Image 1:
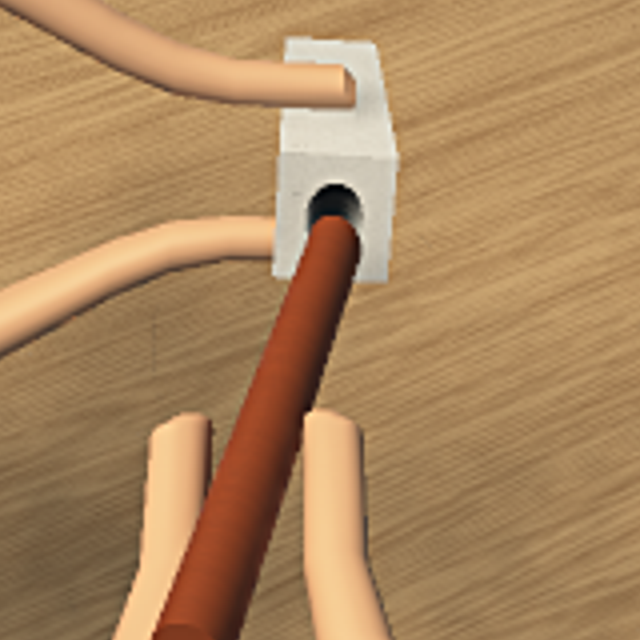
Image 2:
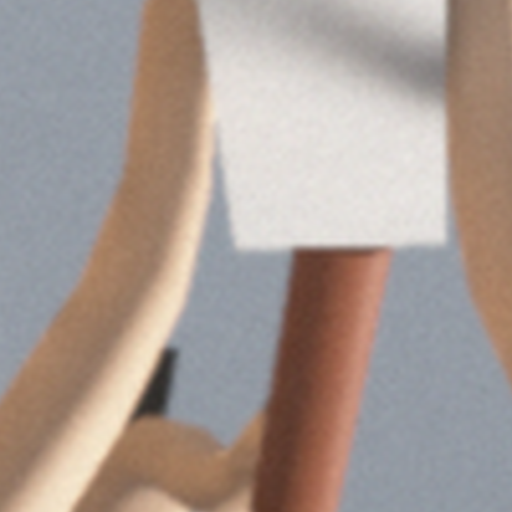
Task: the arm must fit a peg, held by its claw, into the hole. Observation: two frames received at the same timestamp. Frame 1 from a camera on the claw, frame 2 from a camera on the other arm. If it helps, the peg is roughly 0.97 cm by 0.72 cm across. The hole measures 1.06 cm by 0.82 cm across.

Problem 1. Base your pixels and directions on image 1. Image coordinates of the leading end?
(335, 246)
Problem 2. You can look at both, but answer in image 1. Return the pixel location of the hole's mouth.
(334, 218)
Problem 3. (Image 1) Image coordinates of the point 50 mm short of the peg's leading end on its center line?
(244, 502)
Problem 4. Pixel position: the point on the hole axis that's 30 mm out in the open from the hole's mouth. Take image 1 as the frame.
(339, 311)
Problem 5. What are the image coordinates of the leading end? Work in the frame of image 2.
(346, 227)
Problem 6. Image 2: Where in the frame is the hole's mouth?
(342, 168)
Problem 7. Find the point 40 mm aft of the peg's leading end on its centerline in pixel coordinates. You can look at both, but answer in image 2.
(297, 484)
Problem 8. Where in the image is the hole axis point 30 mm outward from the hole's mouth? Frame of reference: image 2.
(354, 331)
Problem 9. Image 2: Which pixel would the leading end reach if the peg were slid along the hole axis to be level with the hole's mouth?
(342, 168)
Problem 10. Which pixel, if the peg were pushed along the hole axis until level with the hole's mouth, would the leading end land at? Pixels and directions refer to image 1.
(333, 218)
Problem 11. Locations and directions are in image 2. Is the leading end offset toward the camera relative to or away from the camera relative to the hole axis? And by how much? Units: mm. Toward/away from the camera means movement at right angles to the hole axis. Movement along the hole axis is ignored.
0 mm
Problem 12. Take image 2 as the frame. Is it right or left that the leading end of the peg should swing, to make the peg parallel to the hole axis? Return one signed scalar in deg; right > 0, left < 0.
-11
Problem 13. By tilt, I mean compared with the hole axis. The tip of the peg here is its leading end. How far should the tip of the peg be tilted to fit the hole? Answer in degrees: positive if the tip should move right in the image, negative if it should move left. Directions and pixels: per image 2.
-11°
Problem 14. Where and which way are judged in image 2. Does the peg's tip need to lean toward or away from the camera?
It needs to lean toward the camera.
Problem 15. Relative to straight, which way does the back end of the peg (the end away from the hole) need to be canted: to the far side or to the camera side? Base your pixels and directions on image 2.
Far side
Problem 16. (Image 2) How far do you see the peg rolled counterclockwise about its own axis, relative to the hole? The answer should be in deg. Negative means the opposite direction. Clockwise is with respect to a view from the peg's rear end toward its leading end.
7
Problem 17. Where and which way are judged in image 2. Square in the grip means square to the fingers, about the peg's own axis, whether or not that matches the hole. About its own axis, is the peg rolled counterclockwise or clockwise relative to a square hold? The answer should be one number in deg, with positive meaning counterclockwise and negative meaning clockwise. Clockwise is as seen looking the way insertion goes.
3
